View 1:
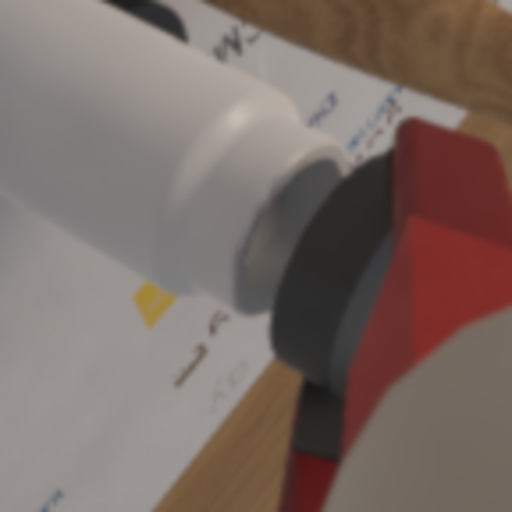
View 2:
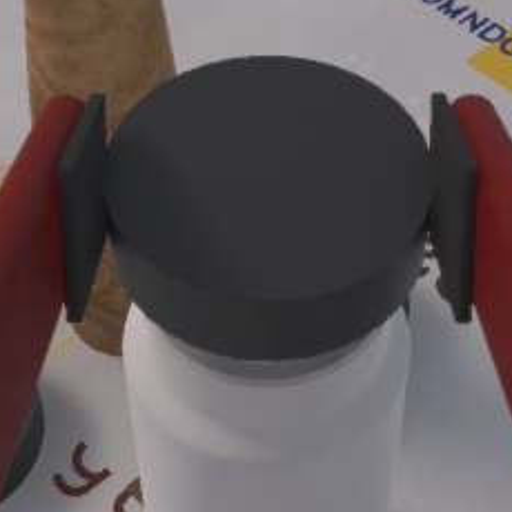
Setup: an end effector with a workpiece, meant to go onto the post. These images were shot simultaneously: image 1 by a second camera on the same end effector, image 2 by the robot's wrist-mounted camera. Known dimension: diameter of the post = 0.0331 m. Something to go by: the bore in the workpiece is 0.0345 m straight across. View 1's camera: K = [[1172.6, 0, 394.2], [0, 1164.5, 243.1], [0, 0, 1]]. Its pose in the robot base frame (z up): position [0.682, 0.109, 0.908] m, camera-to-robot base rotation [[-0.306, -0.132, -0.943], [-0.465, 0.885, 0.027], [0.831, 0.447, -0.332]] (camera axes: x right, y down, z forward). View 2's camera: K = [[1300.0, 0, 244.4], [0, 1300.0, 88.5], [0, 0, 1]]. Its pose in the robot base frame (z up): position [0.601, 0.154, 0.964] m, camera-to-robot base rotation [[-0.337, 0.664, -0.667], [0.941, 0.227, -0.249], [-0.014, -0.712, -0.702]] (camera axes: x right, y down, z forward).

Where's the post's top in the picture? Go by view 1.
(295, 231)
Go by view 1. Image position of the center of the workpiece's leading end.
(340, 258)
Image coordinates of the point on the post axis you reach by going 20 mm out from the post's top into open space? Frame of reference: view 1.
(395, 286)
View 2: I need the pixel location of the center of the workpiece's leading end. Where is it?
(267, 230)
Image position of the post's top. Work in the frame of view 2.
(266, 274)
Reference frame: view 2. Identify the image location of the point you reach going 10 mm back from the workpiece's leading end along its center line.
(267, 175)
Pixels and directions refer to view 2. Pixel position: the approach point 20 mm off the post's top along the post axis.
(265, 170)
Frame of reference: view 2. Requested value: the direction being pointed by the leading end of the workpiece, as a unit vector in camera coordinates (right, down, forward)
[0.01, 0.72, 0.69]
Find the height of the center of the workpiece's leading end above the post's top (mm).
9.6 mm
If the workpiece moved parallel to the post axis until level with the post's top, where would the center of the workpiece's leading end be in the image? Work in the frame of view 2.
(268, 277)
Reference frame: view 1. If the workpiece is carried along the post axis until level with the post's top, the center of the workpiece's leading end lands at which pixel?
(293, 233)
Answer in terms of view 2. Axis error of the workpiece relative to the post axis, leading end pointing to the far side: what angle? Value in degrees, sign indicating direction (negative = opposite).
-1
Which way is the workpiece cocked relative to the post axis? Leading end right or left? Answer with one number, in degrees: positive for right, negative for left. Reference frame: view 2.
0
